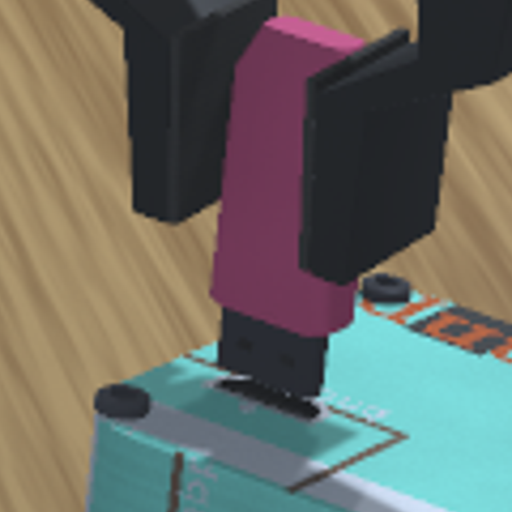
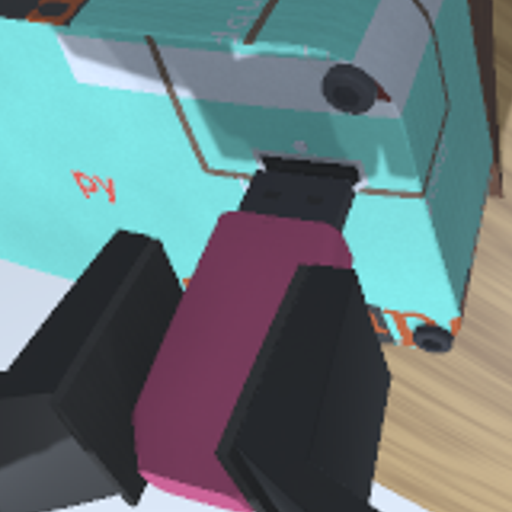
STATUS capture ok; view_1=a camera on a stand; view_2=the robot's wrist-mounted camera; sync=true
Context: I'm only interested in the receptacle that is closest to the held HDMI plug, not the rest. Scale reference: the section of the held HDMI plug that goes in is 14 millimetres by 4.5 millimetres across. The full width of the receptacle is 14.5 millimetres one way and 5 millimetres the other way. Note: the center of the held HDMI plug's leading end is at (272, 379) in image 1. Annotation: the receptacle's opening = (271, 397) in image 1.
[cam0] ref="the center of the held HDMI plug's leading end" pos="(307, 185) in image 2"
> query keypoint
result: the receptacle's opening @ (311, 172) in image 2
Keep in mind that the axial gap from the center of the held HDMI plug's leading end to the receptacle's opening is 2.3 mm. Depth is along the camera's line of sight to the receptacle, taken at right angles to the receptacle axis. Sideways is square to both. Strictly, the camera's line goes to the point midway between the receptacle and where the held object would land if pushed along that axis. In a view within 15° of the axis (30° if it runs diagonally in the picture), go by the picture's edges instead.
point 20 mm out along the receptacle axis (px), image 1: (289, 247)
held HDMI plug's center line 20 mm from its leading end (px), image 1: (290, 229)
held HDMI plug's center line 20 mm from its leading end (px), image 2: (259, 305)
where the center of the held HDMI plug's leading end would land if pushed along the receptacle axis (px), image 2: (312, 172)
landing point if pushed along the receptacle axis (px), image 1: (270, 396)
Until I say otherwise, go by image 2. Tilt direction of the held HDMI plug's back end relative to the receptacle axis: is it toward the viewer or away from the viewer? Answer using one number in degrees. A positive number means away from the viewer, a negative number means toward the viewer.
0
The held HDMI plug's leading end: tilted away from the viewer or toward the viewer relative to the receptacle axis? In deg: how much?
0°
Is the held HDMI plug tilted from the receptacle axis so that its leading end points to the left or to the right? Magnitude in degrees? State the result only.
0°
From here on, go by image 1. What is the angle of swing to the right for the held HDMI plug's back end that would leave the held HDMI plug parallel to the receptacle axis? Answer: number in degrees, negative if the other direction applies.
0
